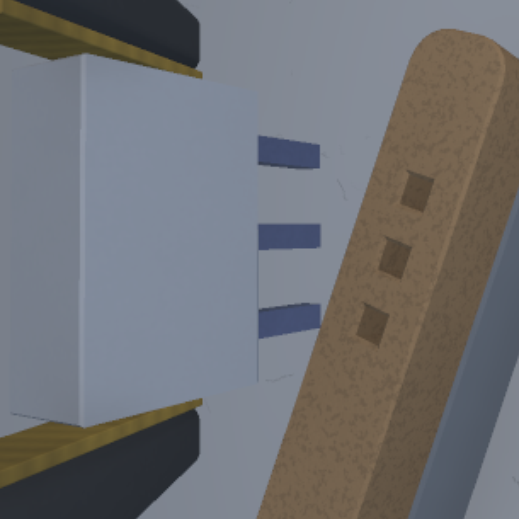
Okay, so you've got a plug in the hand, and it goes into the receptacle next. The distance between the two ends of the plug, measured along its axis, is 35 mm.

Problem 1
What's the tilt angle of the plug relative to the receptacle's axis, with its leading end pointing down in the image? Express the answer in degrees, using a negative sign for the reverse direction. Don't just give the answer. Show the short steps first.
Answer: Leading end at (311, 236)
30 mm back along its center line: (94, 239)
If it were straight, that would be at (100, 209)
The difference has a component of 30.5 px down in the image
At about 9.22 px/mm, that's 30.5 / 9.22 = 3.3 mm
Its tail end leans asin(3.3 / 30) = 6° that way, so its leading end points up in the image
Answer: -6

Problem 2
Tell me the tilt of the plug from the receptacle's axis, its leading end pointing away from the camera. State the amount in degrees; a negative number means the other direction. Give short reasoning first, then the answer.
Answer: If it were straight, the plug would be seen about 46° from end-on
It's seen about 47° from end-on
Its tail end leans 47 - 46 = 1° farther from the camera, so its leading end points closer to the camera
Answer: -1

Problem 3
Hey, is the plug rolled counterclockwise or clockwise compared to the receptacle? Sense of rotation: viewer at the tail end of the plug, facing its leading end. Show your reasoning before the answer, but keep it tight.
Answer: Across its leading end, its midline runs from (311, 145) to (311, 327)
Matched to the receptacle, that would run from (332, 148) to (291, 321)
So it's rolled about 18° counterclockwise
Answer: Counterclockwise
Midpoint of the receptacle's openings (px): (391, 259)
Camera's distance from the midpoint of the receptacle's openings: 11.4 cm
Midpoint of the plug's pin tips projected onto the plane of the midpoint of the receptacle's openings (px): (377, 244)
